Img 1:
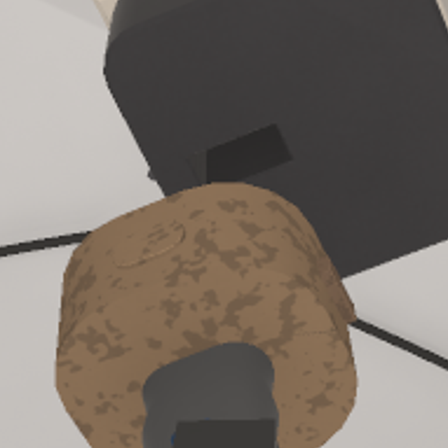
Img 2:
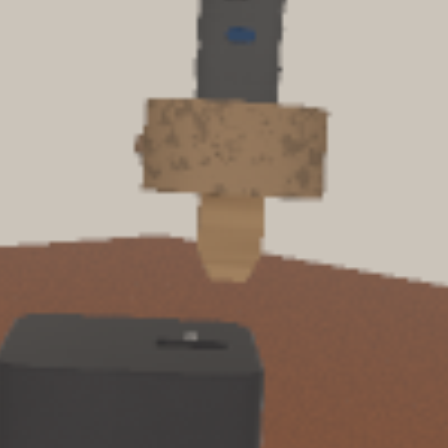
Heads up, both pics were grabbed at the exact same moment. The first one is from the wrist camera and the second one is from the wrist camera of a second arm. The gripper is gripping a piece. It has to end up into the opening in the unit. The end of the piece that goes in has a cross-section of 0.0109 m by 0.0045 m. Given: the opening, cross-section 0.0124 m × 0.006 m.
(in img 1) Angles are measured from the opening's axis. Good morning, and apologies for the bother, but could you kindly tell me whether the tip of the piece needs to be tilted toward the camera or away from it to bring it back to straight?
Away
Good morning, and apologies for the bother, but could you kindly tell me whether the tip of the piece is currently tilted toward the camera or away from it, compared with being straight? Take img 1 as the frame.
Toward
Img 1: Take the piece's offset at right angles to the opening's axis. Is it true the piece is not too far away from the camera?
No
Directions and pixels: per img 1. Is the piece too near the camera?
No
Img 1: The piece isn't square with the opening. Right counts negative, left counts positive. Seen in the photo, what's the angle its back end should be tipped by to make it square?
2°
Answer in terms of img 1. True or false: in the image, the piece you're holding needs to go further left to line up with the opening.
False
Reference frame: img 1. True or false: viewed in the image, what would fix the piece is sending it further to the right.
True
